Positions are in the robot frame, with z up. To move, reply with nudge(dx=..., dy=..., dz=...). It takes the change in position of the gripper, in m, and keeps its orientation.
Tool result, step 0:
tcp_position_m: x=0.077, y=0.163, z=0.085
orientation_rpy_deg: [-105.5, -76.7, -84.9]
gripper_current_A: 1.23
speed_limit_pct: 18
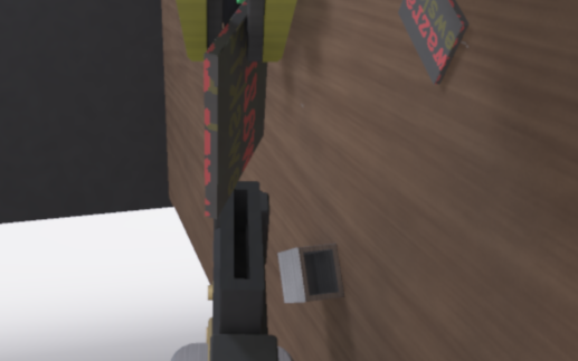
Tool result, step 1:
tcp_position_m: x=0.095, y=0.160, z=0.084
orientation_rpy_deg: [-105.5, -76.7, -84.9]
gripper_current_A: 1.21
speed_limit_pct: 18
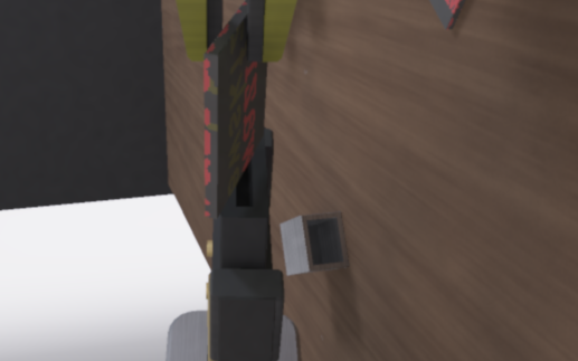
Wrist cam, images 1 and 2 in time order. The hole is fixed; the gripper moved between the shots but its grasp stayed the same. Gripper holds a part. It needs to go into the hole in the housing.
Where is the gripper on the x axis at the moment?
0.095 m
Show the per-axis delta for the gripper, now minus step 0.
x=0.018, y=-0.003, z=-0.001
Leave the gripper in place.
nudge(dx=0.000, dy=0.000, dz=0.000)
